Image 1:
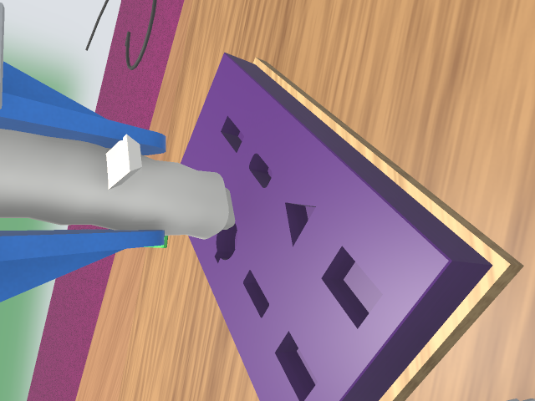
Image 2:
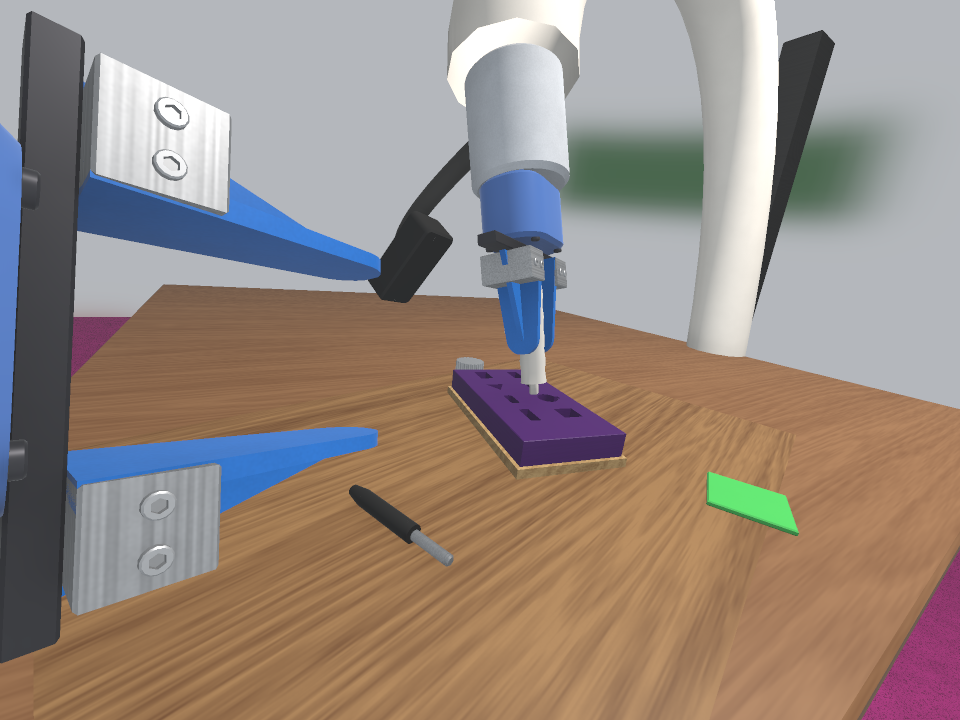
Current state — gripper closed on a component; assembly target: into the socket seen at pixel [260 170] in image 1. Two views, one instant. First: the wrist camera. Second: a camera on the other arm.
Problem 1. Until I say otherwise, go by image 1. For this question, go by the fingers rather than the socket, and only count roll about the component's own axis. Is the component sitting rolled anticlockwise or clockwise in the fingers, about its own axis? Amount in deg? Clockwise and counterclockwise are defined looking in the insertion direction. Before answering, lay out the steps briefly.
Across its tip, its midline runs from (223, 190) to (230, 227)
Square in the fingers, that would run from (228, 189) to (224, 228)
So it's rolled about 22° anticlockwise
Answer: anticlockwise, 22°
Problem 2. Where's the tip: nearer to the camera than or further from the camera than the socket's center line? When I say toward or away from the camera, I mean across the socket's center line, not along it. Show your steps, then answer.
Image 1: tip at (226, 208), socket at (260, 170)
Image 2: tip at (534, 392), socket at (511, 399)
Let g be the gap along the axis, d the offset away from image 1's camera, and s the offset downward in image 1
s ≈ 12.9 mm
In image 1 it looks 7.1 mm out along the axis: 0.84 g + 0.54 d - 0.03 s = 7.1
In image 2 it looks 13.3 mm across the axis (right is positive): 0.83 d + 0.56 s = 13.3
Solving: g = 4.2 mm, d = 7.3 mm
Answer: further
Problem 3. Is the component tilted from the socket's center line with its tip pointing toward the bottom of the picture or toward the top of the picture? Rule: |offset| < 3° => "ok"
ok
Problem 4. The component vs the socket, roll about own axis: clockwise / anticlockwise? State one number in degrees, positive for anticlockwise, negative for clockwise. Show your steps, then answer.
Across its tip, its midline runs from (223, 190) to (230, 227)
Matched to the socket, that would run from (217, 197) to (236, 221)
So it's rolled about 30° clockwise
Answer: -30
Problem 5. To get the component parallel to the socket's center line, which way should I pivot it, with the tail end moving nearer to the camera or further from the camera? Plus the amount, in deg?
further, 12°
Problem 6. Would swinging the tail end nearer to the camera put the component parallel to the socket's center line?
no
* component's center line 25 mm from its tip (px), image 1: (153, 195)
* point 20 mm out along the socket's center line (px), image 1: (197, 156)
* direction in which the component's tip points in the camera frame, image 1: [0.68, 0.14, 0.72]
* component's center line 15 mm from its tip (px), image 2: (533, 368)
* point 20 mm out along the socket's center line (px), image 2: (515, 368)
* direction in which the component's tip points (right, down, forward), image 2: [0.07, 0.99, 0.15]
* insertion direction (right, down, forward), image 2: [-0.11, 0.96, 0.27]
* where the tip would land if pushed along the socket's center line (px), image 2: (533, 398)
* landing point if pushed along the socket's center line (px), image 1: (239, 210)
